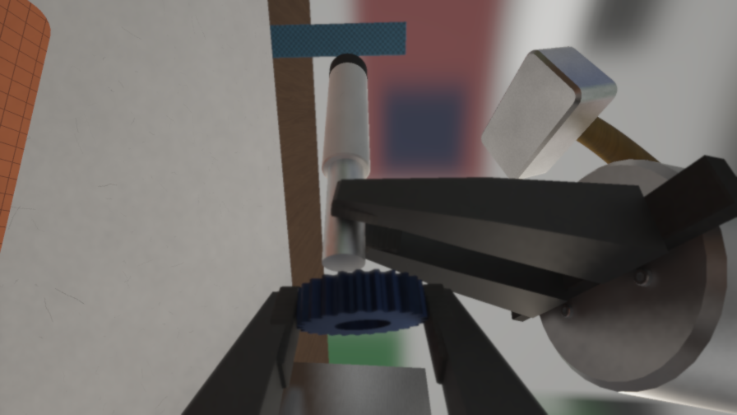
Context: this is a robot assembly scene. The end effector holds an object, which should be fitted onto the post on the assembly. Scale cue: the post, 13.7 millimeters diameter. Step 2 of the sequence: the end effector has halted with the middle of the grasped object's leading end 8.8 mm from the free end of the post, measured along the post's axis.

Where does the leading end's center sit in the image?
[361, 289]
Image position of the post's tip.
[343, 263]
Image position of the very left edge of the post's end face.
[322, 263]
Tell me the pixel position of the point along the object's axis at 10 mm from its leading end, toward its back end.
[362, 324]
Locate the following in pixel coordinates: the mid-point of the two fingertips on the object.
[362, 296]
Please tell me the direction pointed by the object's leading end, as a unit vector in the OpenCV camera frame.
[-0.06, -0.86, 0.50]
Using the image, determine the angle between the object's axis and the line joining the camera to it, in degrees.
75 degrees
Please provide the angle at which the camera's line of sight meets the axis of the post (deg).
65 degrees
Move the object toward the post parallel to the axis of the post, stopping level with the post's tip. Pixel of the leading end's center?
[360, 262]
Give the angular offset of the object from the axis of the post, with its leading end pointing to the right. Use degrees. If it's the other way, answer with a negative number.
-3
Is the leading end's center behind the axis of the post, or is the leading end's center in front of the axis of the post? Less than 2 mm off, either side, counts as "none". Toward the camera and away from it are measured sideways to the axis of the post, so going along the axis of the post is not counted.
none
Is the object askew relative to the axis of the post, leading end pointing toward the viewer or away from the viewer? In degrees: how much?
toward, 5 degrees
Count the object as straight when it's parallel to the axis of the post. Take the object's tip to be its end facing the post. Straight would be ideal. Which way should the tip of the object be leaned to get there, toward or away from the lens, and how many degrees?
Away from the lens, 5°
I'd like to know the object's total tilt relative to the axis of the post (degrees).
6 degrees
